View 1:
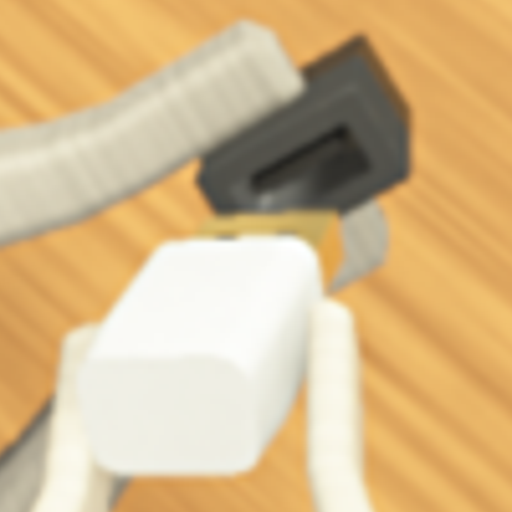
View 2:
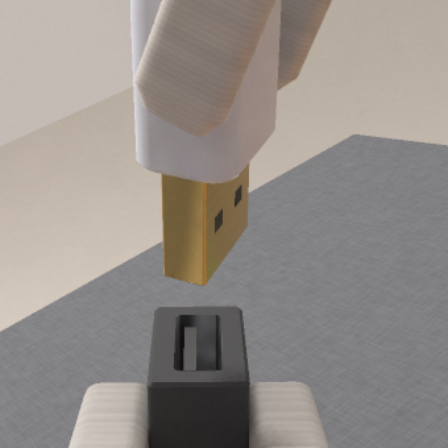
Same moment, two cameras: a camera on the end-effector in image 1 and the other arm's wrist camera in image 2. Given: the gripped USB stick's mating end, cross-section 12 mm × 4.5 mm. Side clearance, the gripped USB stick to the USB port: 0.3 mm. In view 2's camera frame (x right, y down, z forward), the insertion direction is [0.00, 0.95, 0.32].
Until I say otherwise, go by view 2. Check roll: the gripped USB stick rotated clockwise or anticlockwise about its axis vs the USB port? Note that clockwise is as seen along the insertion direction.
clockwise
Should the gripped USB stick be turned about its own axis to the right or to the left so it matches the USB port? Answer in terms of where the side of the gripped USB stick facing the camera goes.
right
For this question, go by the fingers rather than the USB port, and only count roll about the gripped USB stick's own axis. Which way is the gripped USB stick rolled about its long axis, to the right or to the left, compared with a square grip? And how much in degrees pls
0°
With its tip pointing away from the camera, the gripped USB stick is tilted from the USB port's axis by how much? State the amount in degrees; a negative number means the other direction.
11
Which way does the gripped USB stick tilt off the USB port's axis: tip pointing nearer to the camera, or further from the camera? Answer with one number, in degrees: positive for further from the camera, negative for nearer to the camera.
11
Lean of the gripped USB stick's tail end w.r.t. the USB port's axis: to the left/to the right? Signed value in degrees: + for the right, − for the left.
0
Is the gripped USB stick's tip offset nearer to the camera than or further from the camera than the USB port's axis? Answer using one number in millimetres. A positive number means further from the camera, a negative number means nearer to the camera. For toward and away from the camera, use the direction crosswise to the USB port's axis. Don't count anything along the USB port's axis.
-2.4
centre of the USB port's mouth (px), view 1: [301, 178]
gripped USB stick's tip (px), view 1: [274, 237]
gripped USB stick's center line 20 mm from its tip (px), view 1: [213, 337]
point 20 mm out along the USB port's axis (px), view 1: [286, 244]
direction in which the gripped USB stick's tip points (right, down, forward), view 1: [0.31, -0.33, 0.89]
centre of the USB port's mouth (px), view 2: [198, 341]
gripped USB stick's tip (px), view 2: [207, 251]
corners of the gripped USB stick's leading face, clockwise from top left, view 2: [209, 218], [248, 227], [204, 288], [162, 277]
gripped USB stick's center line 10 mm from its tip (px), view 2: [207, 165]
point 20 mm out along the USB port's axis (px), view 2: [197, 166]
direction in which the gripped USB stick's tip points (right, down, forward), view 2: [-0.01, 0.86, 0.50]
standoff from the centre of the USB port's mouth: 11.6 mm
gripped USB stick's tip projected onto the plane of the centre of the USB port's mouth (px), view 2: [207, 351]
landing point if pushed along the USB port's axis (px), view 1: [283, 199]
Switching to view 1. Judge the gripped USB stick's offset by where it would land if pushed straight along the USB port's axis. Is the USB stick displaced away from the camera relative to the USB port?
Yes
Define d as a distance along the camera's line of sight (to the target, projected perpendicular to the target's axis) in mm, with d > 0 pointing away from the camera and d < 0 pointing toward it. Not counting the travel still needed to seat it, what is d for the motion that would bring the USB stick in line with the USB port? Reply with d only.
-2.4
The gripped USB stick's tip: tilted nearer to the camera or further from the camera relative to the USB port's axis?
nearer
